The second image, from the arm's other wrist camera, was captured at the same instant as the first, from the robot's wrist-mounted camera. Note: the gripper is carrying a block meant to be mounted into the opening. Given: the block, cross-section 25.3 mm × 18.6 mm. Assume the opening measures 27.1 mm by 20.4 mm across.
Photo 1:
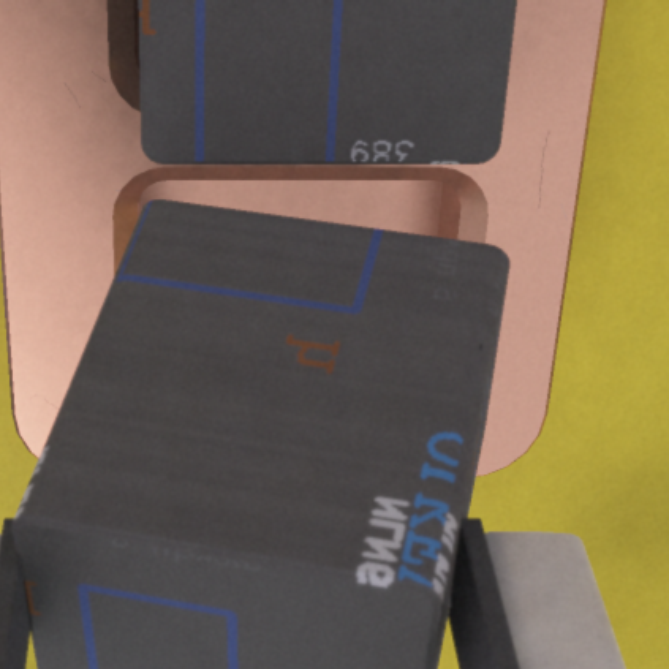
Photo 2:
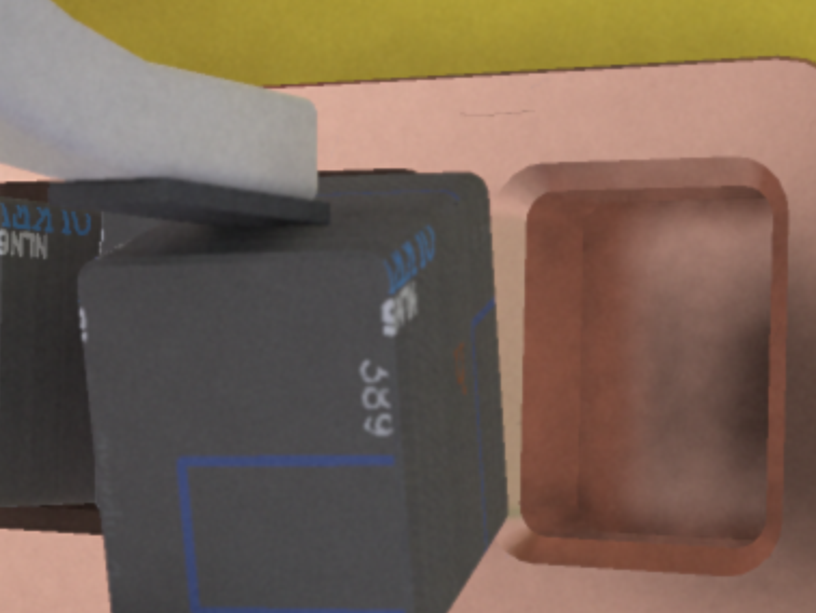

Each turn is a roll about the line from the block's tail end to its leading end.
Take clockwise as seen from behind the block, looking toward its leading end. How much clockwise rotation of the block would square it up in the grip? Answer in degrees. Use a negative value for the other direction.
2
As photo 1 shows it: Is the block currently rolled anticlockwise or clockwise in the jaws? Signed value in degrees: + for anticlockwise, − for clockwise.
2
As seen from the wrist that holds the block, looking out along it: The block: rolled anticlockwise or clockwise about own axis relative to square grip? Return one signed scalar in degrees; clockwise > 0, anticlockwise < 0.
-2
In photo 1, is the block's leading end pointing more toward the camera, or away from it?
away
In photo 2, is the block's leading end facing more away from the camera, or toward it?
away
